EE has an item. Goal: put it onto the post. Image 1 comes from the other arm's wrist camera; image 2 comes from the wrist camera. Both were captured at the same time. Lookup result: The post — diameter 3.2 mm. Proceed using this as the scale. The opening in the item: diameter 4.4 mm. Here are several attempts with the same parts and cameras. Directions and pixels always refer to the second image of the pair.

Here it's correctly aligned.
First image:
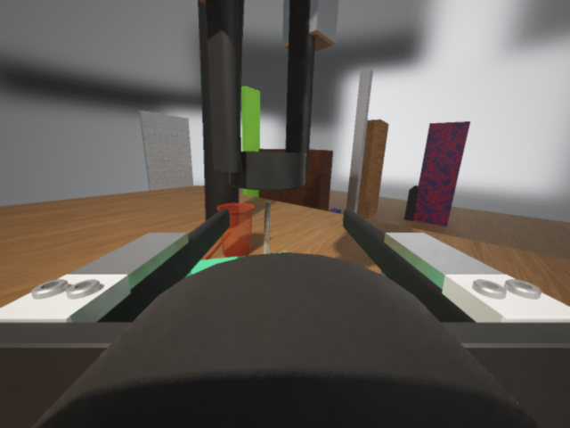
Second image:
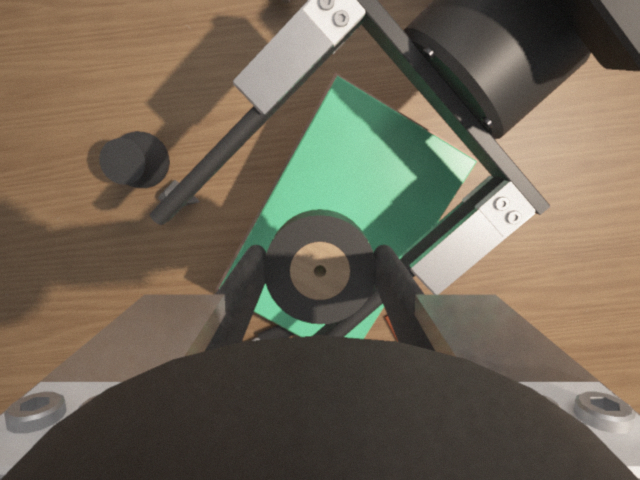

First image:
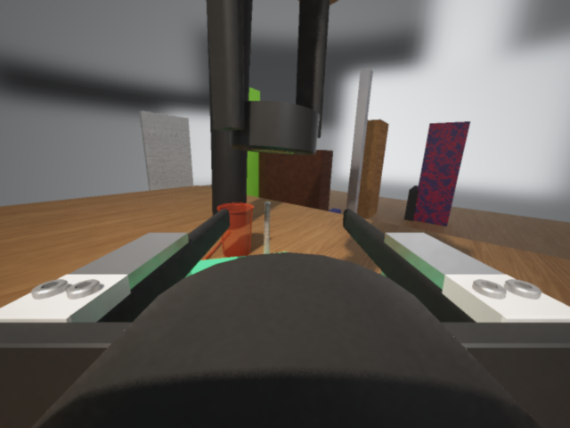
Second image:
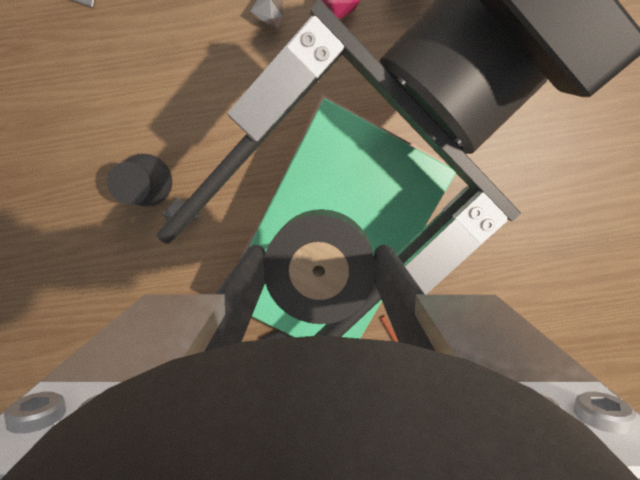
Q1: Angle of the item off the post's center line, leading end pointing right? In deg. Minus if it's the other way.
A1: 4

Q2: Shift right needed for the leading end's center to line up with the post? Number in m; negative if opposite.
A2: -0.004

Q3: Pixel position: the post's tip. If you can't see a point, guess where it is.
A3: (312,265)

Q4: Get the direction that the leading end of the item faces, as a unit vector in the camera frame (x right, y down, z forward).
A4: [0.07, -0.21, 0.98]
